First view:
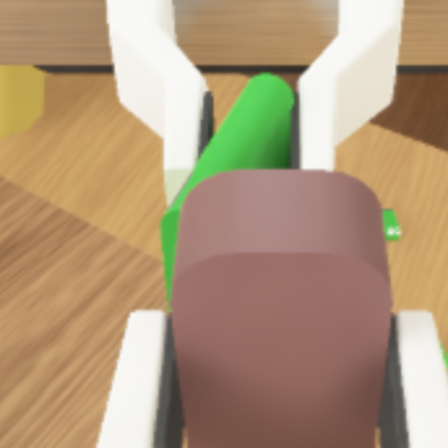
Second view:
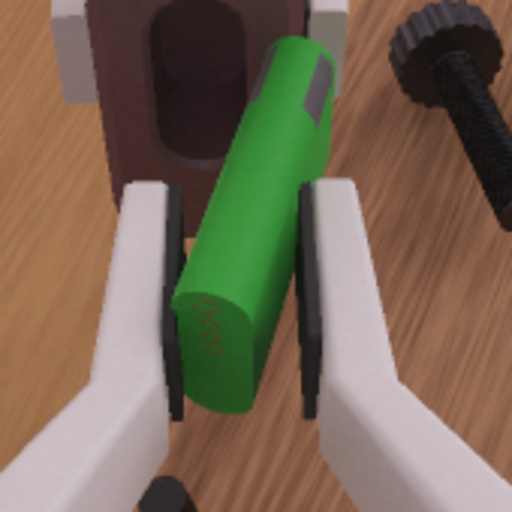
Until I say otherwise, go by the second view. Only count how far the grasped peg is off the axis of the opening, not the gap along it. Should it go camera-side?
Yes.
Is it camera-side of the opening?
No.
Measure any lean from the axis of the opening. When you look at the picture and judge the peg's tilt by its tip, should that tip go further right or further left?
The tip should go further left.
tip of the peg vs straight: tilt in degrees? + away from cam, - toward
-3°
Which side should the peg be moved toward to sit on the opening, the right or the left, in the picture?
left
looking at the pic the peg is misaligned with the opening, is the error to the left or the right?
to the right
